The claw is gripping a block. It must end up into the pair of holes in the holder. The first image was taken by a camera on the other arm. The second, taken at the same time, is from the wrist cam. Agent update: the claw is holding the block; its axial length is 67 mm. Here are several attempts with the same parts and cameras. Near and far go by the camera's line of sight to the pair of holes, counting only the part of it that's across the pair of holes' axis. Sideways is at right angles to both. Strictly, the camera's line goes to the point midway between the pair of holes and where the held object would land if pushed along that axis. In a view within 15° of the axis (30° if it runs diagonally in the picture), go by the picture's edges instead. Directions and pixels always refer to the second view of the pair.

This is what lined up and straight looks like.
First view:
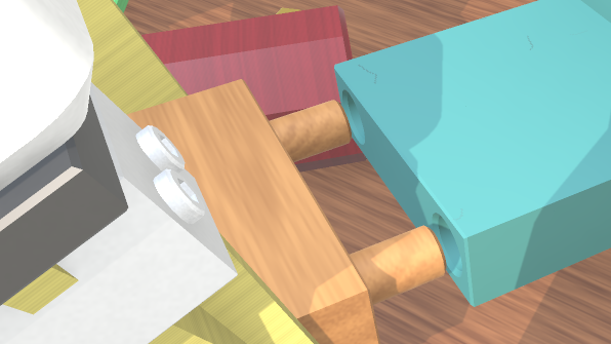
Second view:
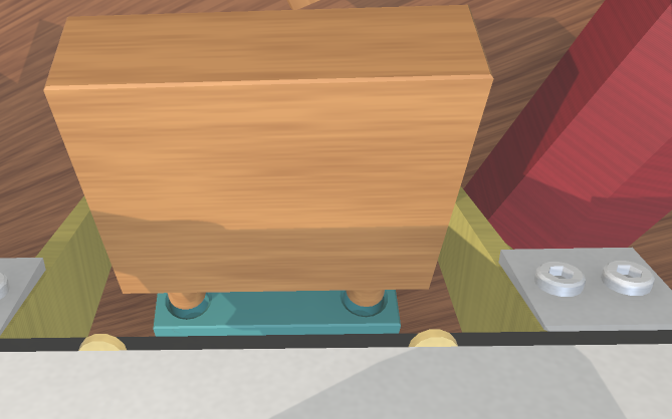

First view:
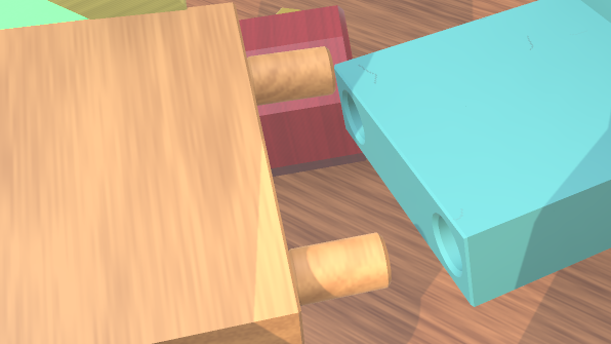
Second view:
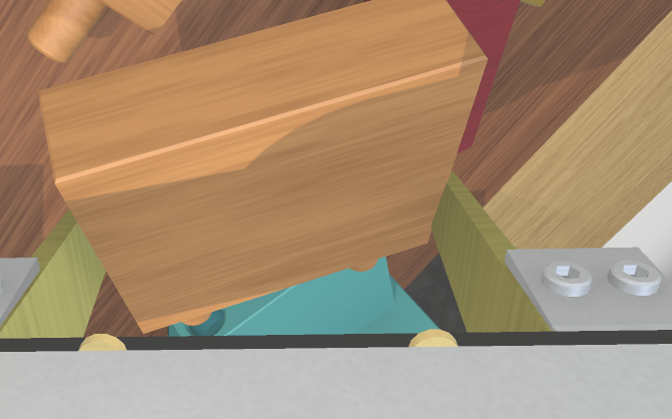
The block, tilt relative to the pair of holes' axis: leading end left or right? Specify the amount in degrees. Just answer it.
10° left
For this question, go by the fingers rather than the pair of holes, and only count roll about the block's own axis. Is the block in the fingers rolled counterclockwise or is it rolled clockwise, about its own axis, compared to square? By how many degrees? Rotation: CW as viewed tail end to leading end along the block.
18° counterclockwise

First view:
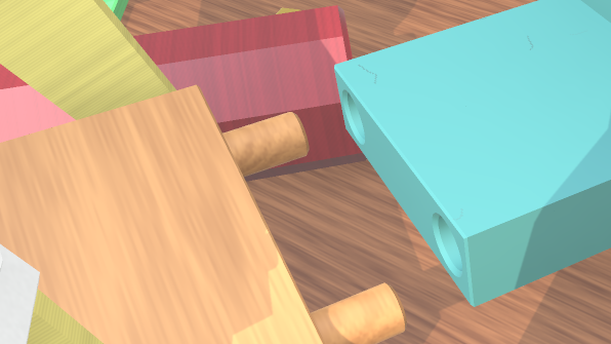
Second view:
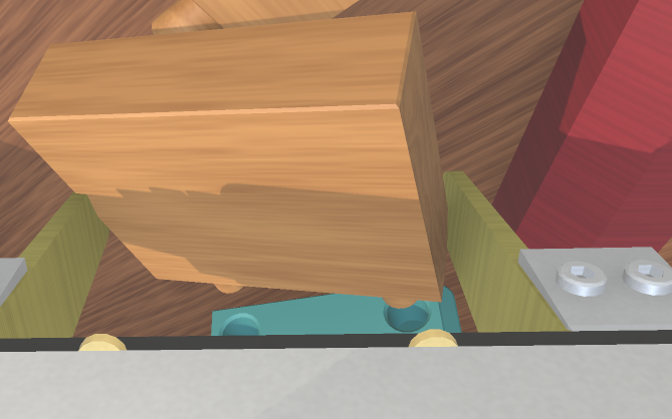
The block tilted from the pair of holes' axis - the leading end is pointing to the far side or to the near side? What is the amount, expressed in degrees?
1° to the far side
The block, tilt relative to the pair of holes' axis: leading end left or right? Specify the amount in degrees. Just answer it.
2° right
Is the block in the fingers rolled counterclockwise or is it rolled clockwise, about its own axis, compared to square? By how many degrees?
14° clockwise
